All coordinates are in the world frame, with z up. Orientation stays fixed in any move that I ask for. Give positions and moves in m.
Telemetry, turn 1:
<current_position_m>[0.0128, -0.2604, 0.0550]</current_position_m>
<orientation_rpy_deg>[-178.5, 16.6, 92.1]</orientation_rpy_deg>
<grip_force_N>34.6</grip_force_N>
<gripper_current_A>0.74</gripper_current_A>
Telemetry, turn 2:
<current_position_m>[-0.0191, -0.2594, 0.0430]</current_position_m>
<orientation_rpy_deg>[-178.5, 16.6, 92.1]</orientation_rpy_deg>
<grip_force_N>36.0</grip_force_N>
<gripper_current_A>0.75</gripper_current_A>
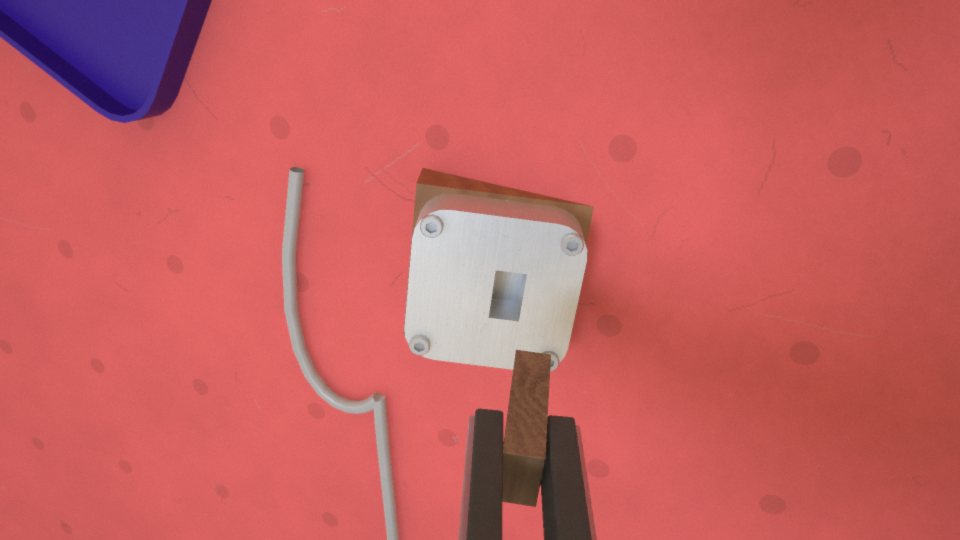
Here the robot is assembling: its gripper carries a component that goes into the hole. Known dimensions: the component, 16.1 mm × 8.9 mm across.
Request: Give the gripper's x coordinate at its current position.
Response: -0.0191 m
